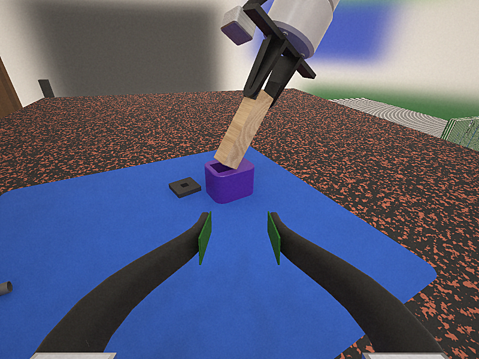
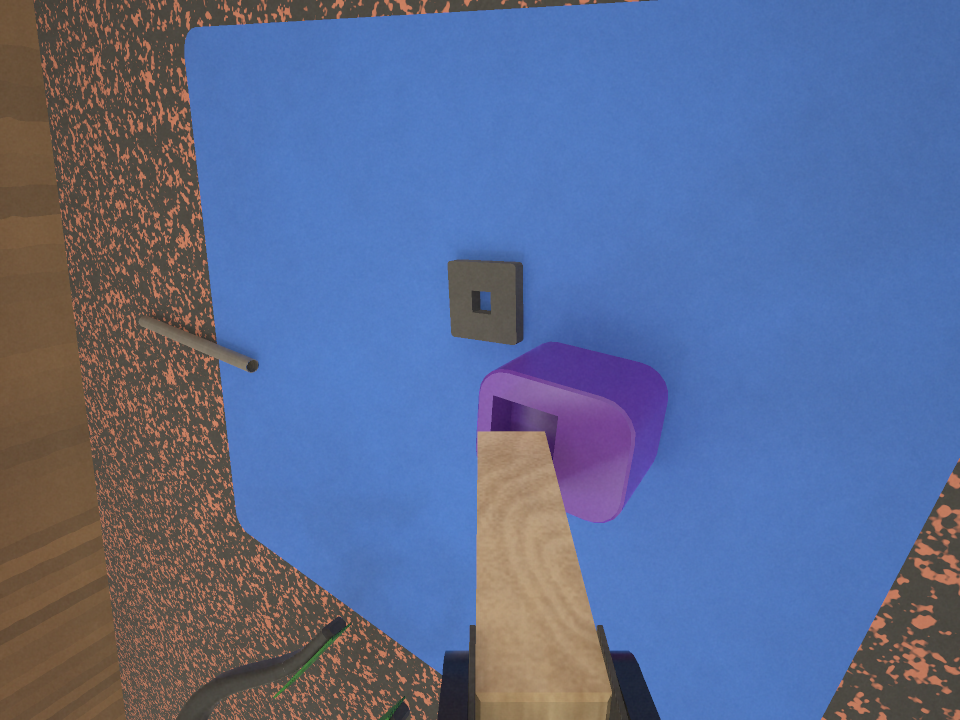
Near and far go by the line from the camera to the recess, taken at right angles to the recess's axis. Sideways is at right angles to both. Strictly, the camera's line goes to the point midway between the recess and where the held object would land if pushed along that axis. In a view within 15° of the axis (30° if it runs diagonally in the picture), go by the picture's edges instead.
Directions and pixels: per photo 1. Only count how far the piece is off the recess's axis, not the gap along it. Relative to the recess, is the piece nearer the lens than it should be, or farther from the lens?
Nearer
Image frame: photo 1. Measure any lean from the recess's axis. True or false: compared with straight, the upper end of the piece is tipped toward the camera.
False
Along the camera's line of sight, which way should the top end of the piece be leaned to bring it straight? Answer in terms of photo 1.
Toward the camera
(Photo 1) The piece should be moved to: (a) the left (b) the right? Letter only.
a
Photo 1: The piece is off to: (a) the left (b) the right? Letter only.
b
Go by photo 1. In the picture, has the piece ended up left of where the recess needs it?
No
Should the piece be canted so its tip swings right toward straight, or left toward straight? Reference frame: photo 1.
Right
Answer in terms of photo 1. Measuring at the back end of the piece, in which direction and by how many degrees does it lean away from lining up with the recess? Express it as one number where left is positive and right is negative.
-28°
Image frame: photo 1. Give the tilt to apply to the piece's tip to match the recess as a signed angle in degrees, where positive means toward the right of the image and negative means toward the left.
+28°
